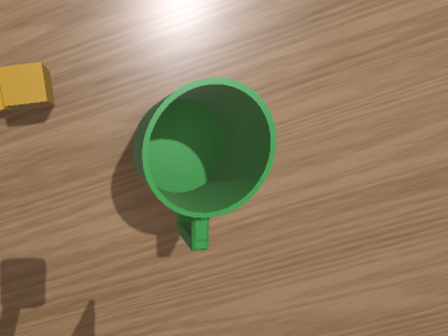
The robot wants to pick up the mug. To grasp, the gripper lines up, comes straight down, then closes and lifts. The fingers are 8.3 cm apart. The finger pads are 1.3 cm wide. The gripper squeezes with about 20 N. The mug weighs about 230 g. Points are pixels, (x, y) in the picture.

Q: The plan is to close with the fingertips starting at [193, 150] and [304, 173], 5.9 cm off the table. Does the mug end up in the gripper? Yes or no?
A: Yes
